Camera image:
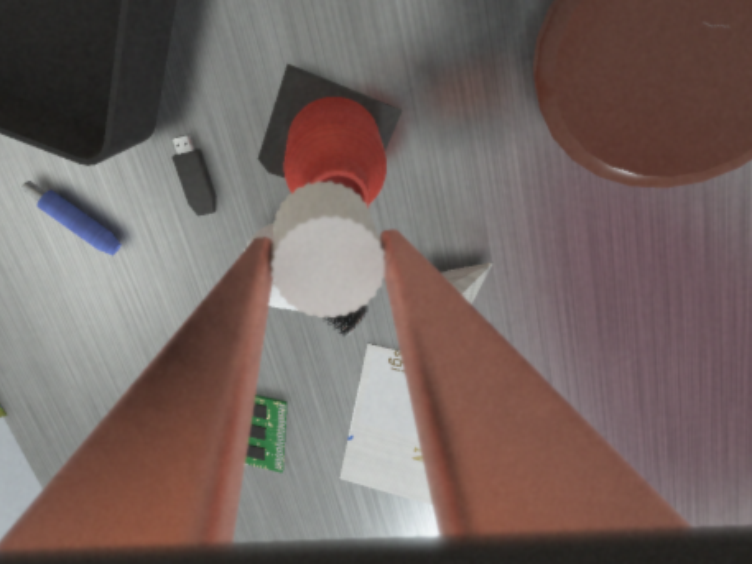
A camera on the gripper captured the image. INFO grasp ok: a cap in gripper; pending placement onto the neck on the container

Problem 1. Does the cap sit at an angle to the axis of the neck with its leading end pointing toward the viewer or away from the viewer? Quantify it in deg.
away, 3°
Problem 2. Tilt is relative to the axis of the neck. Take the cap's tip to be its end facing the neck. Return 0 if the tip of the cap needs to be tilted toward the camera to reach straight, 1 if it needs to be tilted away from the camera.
0
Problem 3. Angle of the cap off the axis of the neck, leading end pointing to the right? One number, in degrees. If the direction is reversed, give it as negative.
-3
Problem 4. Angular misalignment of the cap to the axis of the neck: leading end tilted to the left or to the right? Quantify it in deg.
left, 3°
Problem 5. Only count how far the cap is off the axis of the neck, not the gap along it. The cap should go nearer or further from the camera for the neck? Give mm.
Further, 3 mm.
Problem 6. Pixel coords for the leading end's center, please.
[323, 228]
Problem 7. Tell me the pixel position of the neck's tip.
[337, 200]
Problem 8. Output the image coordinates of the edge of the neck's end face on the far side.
[338, 229]
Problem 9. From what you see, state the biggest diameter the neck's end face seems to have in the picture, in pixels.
65 px
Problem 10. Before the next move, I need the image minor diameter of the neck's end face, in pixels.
59 px
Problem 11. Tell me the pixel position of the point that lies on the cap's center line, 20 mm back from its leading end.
[327, 262]
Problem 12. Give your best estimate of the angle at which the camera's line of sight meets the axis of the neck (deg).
24°
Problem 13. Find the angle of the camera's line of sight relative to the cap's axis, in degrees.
24°
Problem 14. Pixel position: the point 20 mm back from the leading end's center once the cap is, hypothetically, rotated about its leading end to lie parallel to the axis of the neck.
[323, 266]
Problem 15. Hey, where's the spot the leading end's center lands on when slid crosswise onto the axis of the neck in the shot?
[340, 237]
